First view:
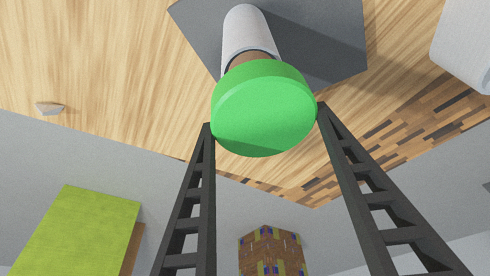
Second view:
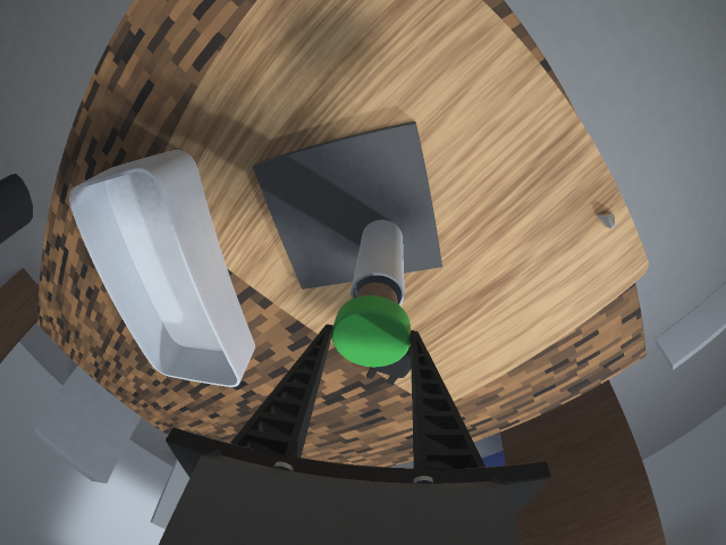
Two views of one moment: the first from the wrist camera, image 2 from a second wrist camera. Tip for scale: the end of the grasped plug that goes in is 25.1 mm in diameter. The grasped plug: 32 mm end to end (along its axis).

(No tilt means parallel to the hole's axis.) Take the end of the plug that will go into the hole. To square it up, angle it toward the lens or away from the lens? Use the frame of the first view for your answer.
Away from the lens

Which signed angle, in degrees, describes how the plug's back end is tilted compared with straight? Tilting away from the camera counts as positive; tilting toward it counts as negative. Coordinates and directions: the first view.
+2°

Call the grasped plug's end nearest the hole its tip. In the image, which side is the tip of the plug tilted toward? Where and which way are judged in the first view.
Left

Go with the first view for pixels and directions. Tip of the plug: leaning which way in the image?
Left

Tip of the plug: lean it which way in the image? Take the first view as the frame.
Right

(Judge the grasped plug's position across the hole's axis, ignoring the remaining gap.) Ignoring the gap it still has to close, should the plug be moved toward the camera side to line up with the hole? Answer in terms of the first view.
No

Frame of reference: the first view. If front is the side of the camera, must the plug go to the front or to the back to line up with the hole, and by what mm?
To the back, 1.9 mm.
